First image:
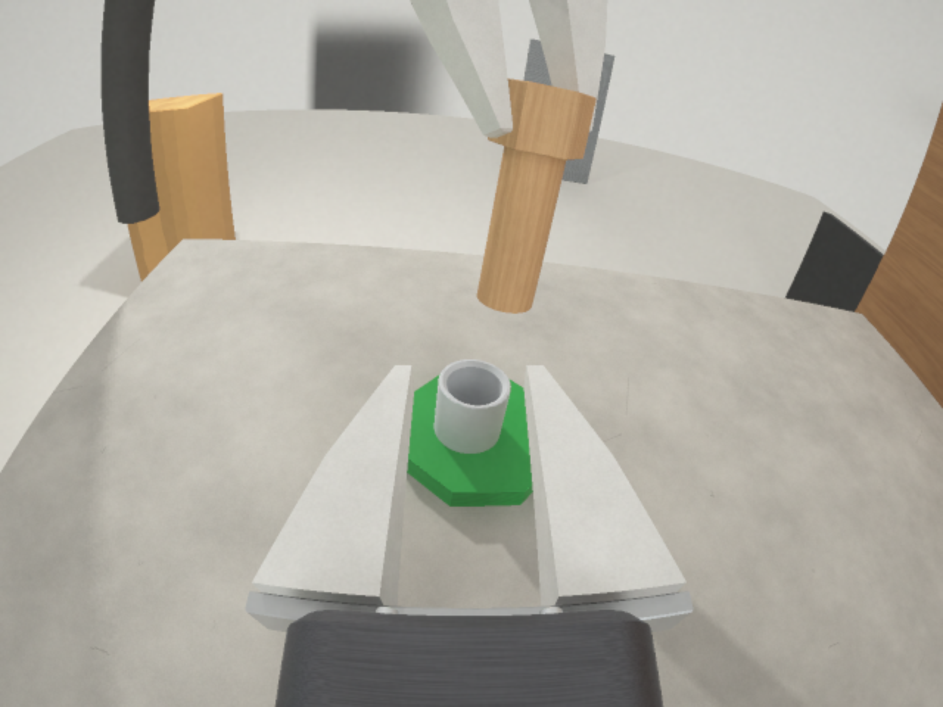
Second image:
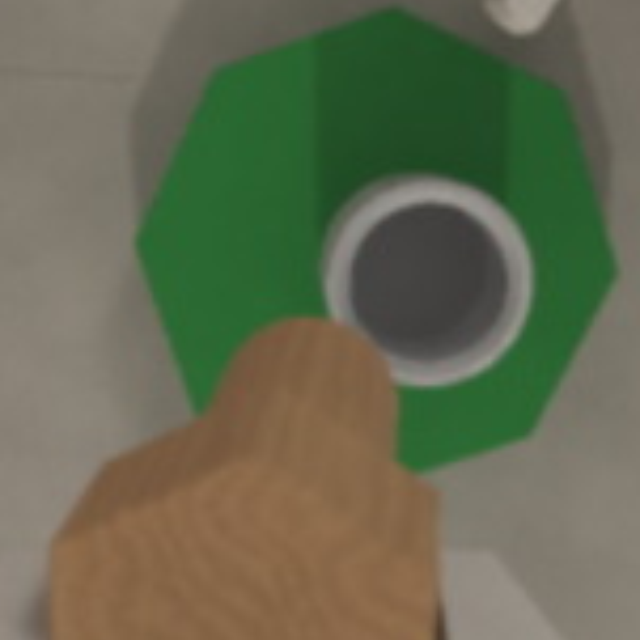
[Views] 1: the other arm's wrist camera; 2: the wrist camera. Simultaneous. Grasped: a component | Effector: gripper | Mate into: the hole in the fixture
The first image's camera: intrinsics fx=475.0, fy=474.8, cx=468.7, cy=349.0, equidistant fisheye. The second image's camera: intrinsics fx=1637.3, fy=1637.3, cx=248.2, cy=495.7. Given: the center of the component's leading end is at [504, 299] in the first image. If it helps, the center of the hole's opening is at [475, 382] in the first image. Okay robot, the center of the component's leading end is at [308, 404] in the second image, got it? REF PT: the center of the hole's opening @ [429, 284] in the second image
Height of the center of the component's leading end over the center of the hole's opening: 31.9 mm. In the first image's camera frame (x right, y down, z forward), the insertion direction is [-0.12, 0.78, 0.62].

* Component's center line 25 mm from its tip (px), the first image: [515, 249]
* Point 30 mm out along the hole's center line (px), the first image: [484, 330]
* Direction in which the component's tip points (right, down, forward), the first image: [-0.16, 0.84, 0.52]
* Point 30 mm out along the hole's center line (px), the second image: [449, 304]
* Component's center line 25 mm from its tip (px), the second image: [296, 450]
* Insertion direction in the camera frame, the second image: [0.01, -0.23, 0.97]
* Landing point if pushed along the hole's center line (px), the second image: [304, 371]
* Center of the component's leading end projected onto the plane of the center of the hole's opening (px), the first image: [494, 353]
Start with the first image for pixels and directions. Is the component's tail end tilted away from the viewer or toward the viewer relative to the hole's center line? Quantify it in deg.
6.6° away
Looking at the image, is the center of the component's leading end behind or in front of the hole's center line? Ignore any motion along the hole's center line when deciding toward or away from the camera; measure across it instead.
Behind
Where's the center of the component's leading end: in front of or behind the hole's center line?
Behind
